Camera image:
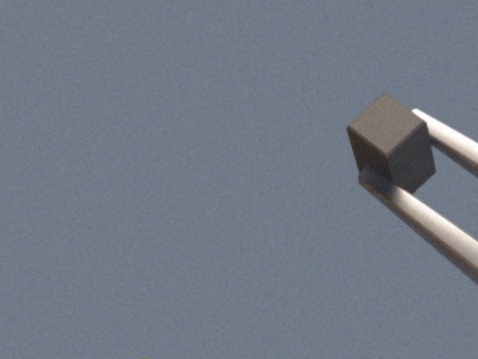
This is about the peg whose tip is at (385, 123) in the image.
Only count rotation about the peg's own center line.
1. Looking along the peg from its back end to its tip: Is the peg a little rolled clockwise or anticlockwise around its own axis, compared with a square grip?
anticlockwise
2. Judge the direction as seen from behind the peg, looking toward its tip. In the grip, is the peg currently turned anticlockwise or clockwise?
anticlockwise
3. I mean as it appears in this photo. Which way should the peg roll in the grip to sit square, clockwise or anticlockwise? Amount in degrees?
anticlockwise, 7°
